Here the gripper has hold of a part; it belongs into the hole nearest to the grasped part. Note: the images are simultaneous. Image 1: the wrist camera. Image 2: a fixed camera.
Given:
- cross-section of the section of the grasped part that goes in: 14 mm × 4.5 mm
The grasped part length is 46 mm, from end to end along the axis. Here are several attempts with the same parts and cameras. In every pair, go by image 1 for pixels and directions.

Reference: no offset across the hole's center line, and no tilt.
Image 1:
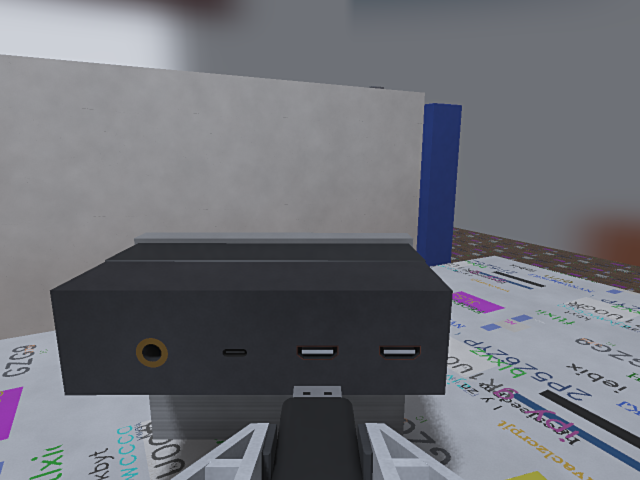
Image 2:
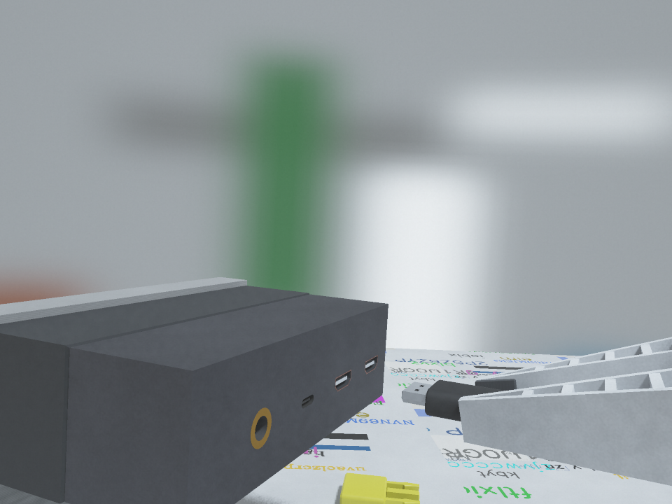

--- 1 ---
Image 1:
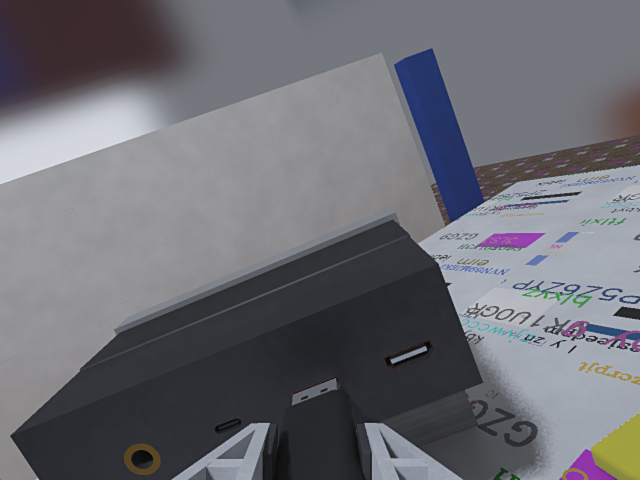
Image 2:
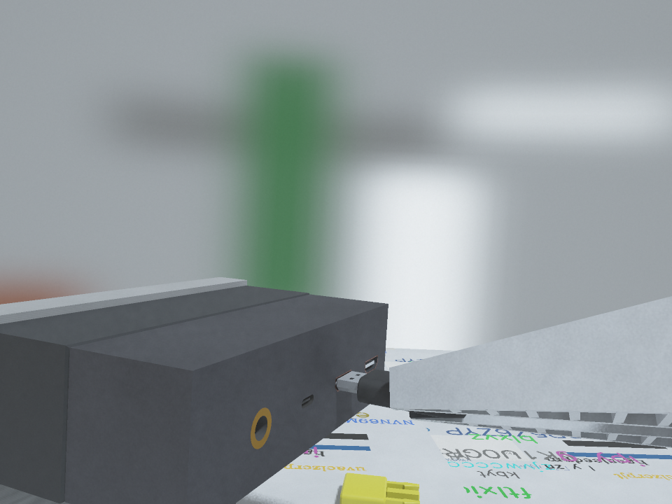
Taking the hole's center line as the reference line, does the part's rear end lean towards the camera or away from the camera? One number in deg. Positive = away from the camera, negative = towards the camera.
0
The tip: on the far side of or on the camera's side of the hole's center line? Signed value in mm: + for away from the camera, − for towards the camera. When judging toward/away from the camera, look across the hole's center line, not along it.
-0.1
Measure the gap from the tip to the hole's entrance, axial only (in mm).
0.2
